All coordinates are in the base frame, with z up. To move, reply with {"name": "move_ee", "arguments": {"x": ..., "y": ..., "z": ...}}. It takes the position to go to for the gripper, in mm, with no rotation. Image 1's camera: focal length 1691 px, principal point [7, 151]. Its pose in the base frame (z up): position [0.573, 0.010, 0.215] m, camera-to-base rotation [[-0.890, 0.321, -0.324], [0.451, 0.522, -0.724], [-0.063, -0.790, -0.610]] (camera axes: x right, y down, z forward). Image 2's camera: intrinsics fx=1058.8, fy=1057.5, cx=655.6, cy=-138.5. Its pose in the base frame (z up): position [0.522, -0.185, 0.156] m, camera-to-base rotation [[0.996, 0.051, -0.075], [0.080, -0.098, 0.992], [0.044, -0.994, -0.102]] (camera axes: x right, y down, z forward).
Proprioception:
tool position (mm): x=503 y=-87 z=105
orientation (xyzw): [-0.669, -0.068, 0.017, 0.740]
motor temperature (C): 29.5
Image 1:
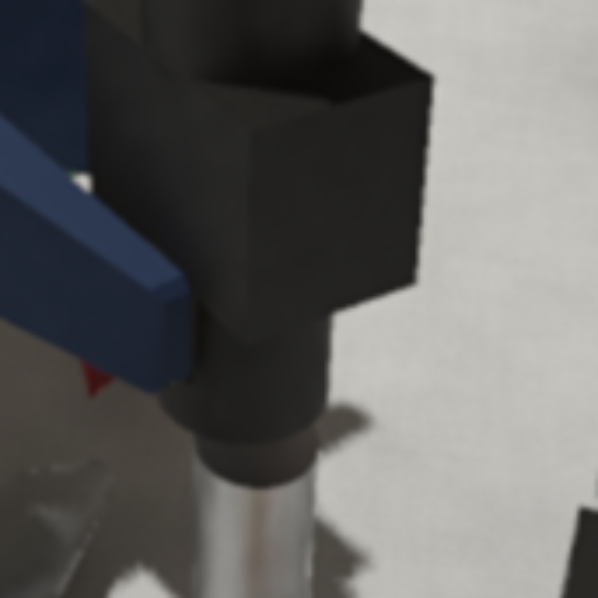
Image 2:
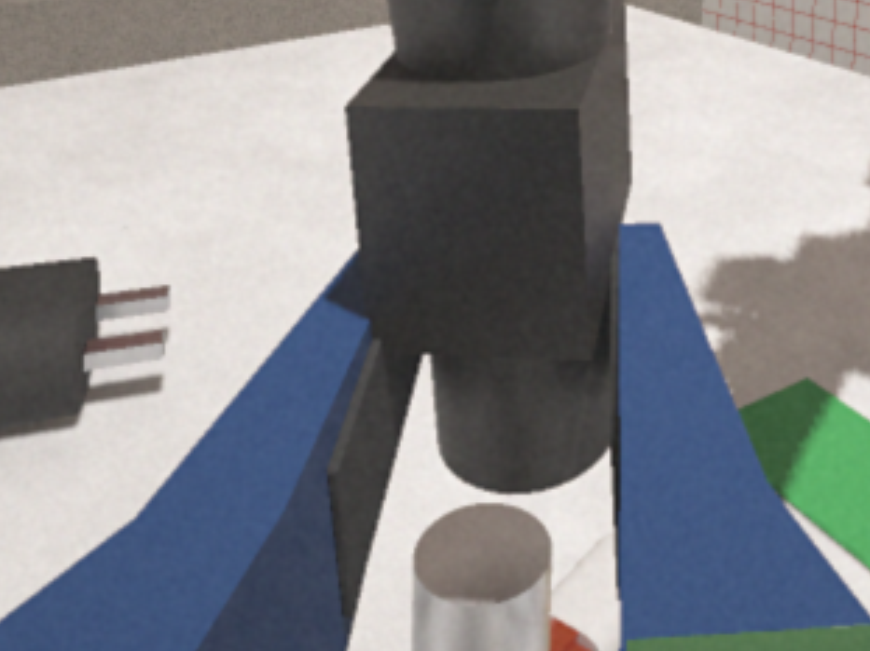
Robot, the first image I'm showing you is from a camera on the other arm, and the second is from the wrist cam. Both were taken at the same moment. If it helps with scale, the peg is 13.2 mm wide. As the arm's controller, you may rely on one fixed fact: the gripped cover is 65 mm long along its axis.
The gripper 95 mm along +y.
{"name": "move_ee", "arguments": {"x": 503, "y": 8, "z": 105}}
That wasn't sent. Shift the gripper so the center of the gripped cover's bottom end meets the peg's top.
{"name": "move_ee", "arguments": {"x": 499, "y": -89, "z": 93}}
